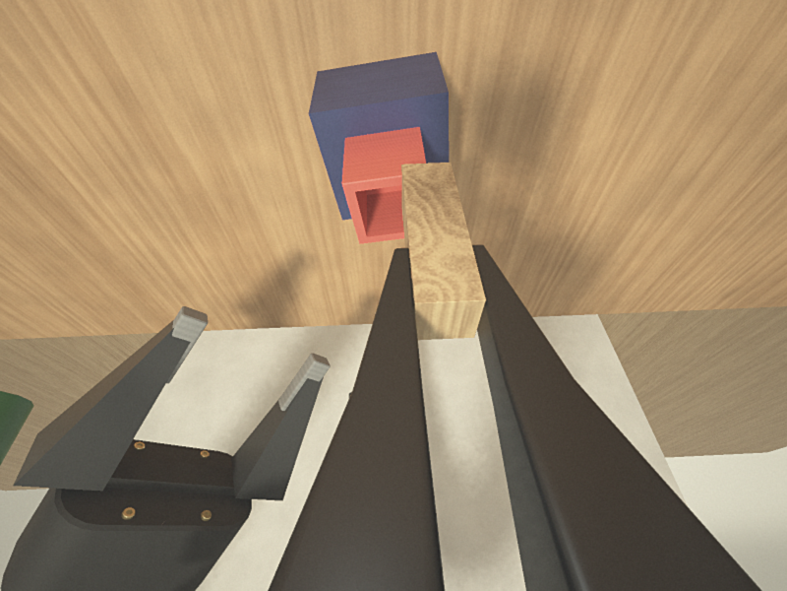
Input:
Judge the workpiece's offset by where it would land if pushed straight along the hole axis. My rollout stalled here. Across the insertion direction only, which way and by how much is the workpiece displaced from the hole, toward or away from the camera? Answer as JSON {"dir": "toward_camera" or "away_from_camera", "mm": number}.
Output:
{"dir": "toward_camera", "mm": 13.0}

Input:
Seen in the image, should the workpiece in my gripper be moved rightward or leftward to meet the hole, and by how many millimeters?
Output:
Leftward, 13.6 mm

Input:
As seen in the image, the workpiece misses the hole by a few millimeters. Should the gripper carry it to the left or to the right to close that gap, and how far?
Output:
To the left, 13.6 mm

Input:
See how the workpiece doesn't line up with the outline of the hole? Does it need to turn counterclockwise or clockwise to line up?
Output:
counterclockwise

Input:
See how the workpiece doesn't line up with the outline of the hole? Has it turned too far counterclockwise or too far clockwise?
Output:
clockwise

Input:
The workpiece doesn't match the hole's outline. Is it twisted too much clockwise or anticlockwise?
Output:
clockwise
